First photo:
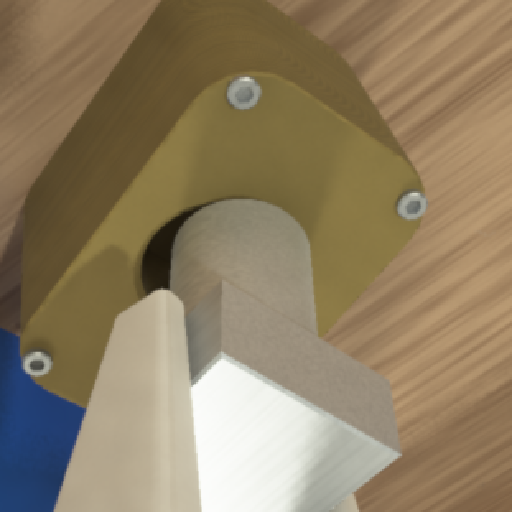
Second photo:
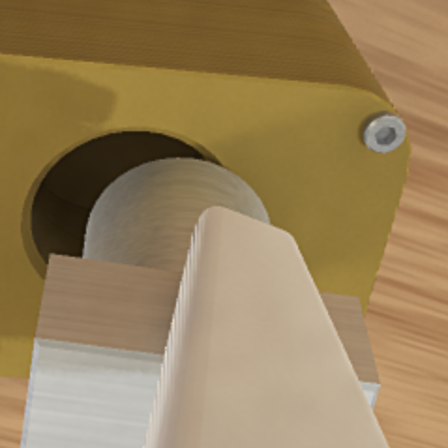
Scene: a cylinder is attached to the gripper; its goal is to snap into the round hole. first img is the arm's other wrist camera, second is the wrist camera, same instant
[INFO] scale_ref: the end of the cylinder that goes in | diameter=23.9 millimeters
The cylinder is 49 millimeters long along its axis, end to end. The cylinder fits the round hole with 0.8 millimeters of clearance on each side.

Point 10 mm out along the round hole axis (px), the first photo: [221, 304]
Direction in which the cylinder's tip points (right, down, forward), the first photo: [0.00, -0.64, 0.77]
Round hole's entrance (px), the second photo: [131, 222]
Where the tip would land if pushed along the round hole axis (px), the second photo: [176, 232]
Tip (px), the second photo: [179, 242]
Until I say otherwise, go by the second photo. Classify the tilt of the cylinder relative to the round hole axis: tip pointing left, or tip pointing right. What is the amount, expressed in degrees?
7.2° right
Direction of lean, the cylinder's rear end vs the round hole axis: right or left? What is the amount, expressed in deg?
7.2° left
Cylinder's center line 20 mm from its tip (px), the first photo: [241, 331]
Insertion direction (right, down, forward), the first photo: [-0.15, -0.57, 0.81]
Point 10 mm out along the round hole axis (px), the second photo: [140, 267]
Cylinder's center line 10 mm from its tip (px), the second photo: [179, 282]
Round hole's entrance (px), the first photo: [213, 272]
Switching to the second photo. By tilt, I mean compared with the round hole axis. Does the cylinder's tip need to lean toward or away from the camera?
It needs to lean toward the camera.
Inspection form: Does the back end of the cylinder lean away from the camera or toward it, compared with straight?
The back end leans 6.9° toward the camera.
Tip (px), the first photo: [241, 256]
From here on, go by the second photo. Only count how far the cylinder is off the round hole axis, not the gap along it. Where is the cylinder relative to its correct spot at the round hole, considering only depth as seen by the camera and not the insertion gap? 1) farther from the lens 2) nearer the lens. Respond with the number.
1
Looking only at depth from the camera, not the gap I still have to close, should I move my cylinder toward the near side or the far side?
Toward the near side.
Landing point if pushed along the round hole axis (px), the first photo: [239, 250]
